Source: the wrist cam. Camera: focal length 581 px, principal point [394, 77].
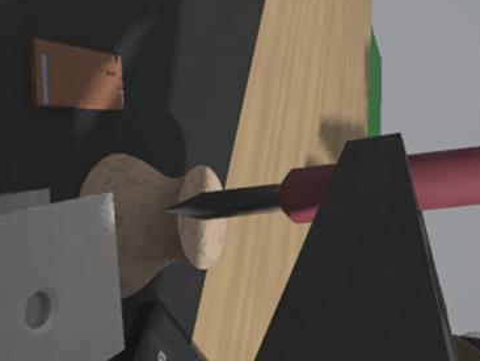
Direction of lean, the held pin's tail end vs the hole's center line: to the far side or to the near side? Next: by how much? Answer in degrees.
near side, 1 deg

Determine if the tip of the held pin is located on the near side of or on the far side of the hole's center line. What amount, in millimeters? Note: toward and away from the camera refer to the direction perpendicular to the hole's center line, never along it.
far side, 7 mm

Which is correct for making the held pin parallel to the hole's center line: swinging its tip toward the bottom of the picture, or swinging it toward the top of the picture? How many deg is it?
0 deg

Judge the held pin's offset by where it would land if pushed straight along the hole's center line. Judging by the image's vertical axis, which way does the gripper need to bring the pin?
Down

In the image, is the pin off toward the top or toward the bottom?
Top

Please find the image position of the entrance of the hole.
[42, 309]

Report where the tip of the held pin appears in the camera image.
[165, 210]

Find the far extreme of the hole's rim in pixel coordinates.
[55, 307]

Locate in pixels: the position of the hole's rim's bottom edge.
[41, 328]

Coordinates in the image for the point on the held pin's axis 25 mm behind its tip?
[290, 196]

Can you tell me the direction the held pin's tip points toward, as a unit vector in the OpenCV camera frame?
[-0.98, 0.14, 0.14]

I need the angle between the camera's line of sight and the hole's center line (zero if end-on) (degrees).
51 deg

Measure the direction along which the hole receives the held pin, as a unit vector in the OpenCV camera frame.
[-0.98, 0.13, 0.13]

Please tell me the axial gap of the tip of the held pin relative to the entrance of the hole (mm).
19 mm

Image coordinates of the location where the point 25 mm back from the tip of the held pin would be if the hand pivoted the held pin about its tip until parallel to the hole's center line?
[291, 197]

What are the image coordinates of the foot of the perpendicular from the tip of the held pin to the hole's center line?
[141, 301]

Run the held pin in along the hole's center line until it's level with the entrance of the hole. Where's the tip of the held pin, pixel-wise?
[76, 219]
